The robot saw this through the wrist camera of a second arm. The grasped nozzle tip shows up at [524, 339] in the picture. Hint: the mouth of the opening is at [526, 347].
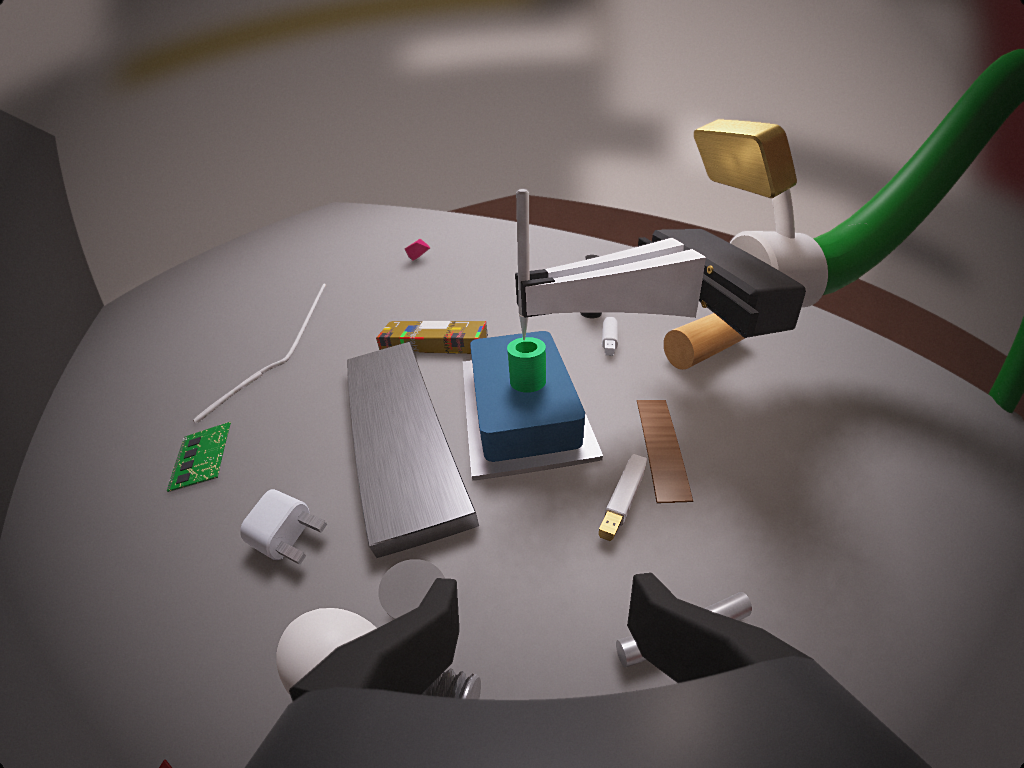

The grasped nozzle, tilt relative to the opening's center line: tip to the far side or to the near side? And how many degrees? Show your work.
If it were straight, the grasped nozzle would be seen about 59° from end-on
It's seen about 50° from end-on
Its upper end leans 59 - 50 = 9° to the near side, so its tip points to the far side
So: far side, 9°

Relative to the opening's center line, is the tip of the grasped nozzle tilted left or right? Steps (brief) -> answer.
Tip at [524, 339]
50 mm back along its center line: [523, 263]
If it were straight, that would be at [519, 257]
The difference has a component of 3.7 px right
At about 1.98 px/mm, that's 3.7 / 1.98 = 1.9 mm
Its upper end leans asin(1.9 / 50) = 2° that way, so its tip points left
So: left
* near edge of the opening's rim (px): [526, 353]
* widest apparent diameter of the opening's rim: 22 px
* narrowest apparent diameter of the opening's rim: 12 px
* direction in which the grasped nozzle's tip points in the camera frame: [0.03, 0.69, 0.72]
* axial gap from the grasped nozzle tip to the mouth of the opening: 5.1 mm
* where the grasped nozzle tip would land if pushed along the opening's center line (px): [524, 347]
